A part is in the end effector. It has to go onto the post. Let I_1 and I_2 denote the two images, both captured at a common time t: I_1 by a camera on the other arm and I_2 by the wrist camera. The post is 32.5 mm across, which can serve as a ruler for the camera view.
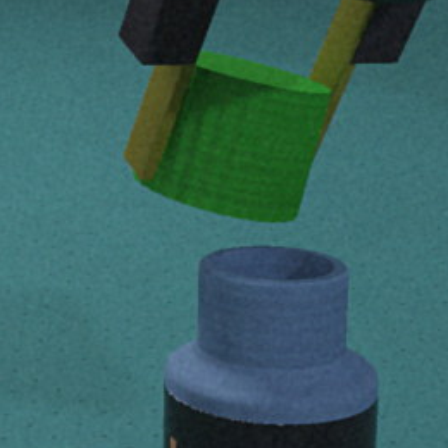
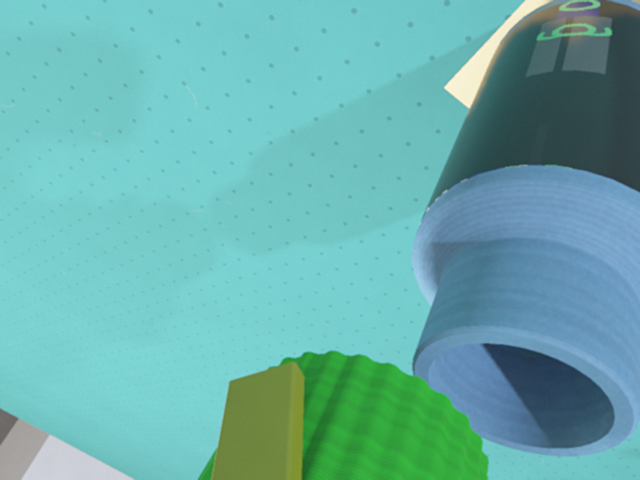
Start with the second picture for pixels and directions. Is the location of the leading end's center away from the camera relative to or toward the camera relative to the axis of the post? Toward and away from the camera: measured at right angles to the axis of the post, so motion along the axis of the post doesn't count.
Away

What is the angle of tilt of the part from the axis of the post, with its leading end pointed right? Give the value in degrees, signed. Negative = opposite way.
-3

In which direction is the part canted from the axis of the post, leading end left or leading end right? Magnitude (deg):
Left, 3°

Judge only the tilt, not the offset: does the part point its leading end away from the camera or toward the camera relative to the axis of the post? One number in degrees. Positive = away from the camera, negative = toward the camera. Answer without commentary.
13

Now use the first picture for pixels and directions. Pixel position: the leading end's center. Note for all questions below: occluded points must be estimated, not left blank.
(214, 194)

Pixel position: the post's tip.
(273, 263)

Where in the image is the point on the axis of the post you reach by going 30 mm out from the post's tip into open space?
(277, 128)

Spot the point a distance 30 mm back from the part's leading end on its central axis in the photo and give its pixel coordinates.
(247, 69)

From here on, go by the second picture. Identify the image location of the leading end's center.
(362, 443)

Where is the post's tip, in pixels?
(514, 399)

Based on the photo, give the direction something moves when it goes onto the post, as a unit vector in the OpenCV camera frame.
[0.39, -0.67, 0.63]

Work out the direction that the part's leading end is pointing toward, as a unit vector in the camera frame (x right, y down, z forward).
[0.33, -0.51, 0.79]

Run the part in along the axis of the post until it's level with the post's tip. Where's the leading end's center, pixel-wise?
(385, 384)

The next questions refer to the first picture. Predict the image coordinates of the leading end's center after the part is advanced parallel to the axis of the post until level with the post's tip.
(213, 241)

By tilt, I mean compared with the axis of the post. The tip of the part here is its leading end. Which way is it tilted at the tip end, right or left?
left

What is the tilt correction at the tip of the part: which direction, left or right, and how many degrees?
Right, 13°
